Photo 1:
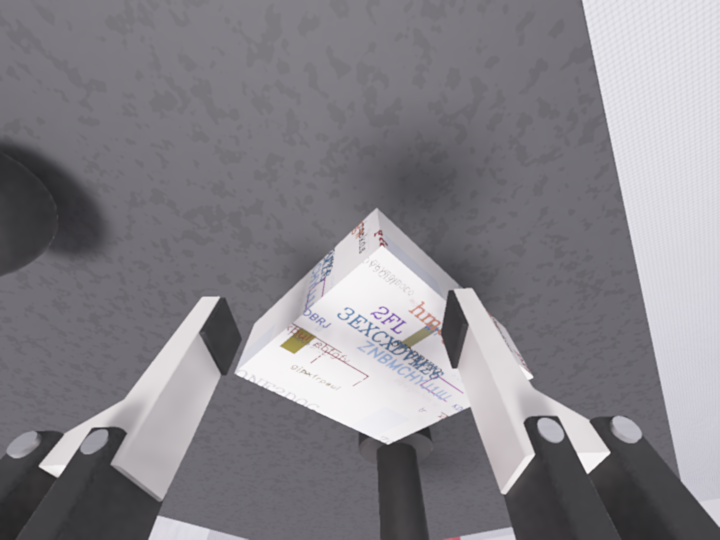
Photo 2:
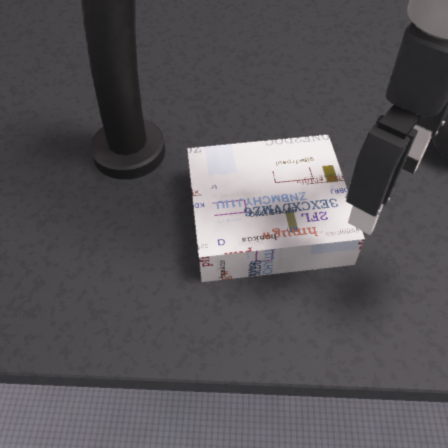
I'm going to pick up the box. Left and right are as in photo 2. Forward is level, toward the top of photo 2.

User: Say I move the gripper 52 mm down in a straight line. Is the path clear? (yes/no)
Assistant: yes
